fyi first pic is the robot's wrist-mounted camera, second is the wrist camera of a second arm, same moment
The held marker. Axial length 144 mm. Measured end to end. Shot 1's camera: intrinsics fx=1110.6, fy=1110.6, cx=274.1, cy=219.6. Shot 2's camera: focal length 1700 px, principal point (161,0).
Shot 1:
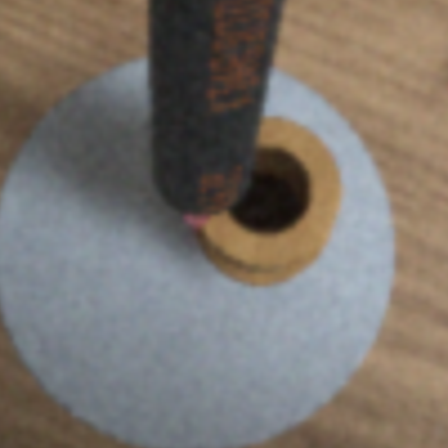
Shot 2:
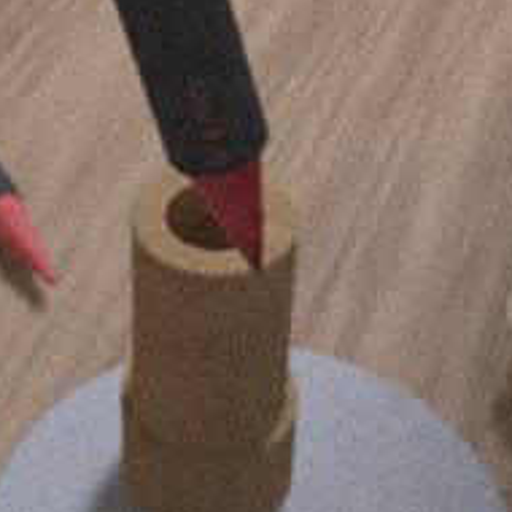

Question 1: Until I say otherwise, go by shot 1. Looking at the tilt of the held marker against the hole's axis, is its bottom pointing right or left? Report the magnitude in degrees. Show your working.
Bottom at (196,225)
50 mm back along its center line: (208,90)
If it were straight, that would be at (180,193)
The difference has a component of 26.5 px right
At about 7.96 px/mm, that's 26.5 / 7.96 = 3.3 mm
Its tail end leans asin(3.3 / 50) = 4° that way, so its bottom points left
Final answer: Left, 4°

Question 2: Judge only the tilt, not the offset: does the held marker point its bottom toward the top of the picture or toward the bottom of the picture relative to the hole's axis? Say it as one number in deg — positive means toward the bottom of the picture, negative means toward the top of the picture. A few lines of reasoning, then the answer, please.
Bottom at (196,225)
50 mm back along its center line: (208,90)
If it were straight, that would be at (180,193)
The difference has a component of 106.0 px toward the top of the picture
At about 7.87 px/mm, that's 106.0 / 7.87 = 13.5 mm
Its tail end leans asin(13.5 / 50) = 16° that way, so its bottom points toward the bottom of the picture
Final answer: +16

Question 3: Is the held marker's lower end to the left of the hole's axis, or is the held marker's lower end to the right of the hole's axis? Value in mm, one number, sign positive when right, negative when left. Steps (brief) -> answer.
Bottom at (196,225), hole at (266,190)
Gap along the axis ≈ 0.3 mm
Pushed straight in, it lands at (196,225)
Its miss has a component of 70.2 px left
Scale that way ≈ 5.89 px/mm
Offset = 70.2 / 5.89 = 11.9 mm
Final answer: -11.9

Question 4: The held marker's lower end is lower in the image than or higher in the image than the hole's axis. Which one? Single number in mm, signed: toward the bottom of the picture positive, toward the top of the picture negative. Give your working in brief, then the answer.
Bottom at (196,225), hole at (266,190)
Gap along the axis ≈ 0.3 mm
Pushed straight in, it lands at (196,225)
Its miss has a component of 36.1 px toward the bottom of the picture
Scale that way ≈ 5.86 px/mm
Offset = 36.1 / 5.86 = 6.2 mm
Final answer: +6.2
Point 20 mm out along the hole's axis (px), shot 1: (269,175)
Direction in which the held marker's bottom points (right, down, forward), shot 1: [-0.10, 0.35, 0.93]
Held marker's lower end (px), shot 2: (258,270)
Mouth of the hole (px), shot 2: (214,215)
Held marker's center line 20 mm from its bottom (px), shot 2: (224,165)
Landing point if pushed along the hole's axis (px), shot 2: (258,271)

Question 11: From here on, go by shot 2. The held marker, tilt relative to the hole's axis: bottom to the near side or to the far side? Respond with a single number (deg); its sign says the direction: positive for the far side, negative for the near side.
-3

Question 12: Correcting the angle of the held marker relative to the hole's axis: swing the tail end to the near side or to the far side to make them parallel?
Near side
